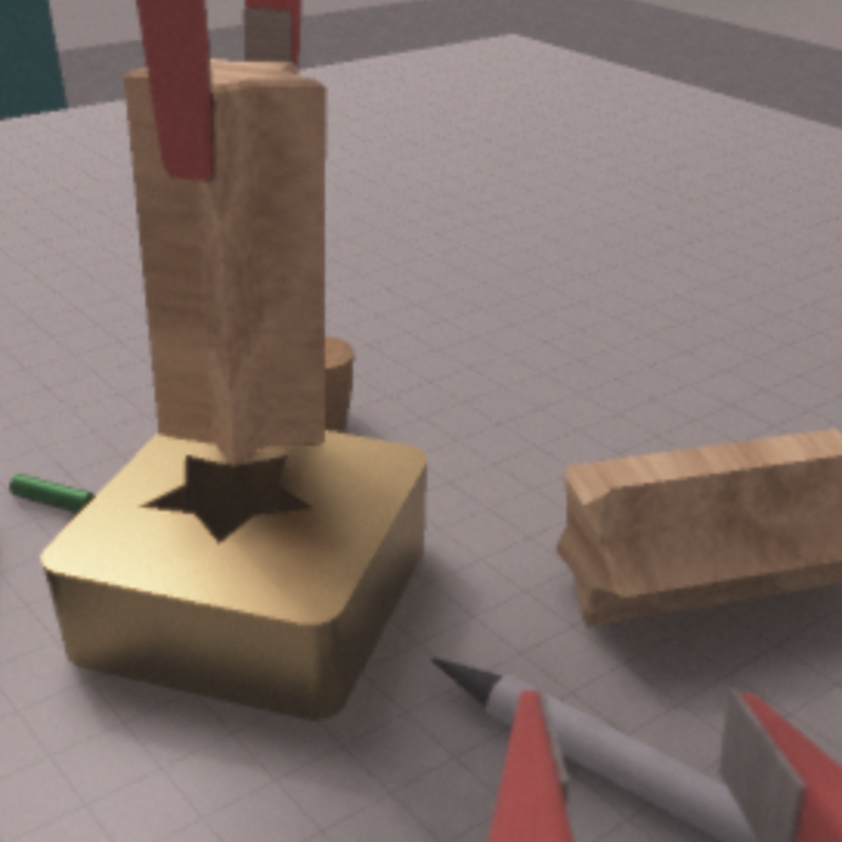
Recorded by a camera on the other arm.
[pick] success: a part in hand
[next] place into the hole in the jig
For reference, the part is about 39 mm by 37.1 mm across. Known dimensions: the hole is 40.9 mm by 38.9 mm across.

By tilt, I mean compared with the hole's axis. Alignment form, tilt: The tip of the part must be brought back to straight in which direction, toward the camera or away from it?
The tip must be brought back 5° away from the camera.

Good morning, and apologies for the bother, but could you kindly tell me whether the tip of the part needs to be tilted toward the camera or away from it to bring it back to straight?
Away

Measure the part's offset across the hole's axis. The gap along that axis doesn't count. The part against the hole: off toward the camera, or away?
away

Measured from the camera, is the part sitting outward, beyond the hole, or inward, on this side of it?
Outward

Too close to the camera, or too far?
Too far.

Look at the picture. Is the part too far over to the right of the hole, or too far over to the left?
right

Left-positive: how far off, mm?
-5 mm

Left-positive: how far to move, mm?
5 mm

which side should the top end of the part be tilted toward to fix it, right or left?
left
